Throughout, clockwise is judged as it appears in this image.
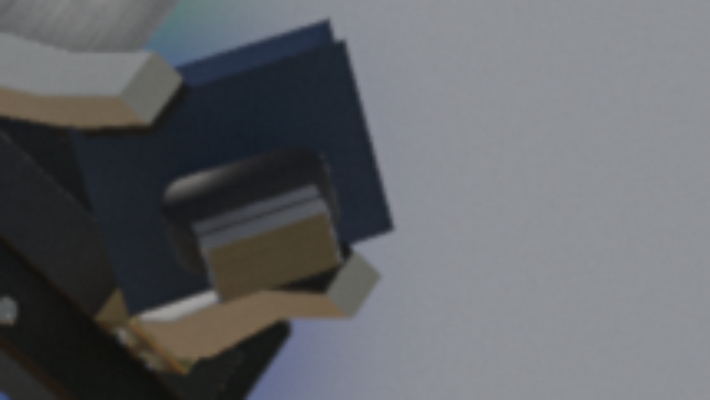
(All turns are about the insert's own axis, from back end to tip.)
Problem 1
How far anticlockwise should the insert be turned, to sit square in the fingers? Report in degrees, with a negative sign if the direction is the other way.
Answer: 27

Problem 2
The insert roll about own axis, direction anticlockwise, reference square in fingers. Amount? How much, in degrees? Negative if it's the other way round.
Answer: -27
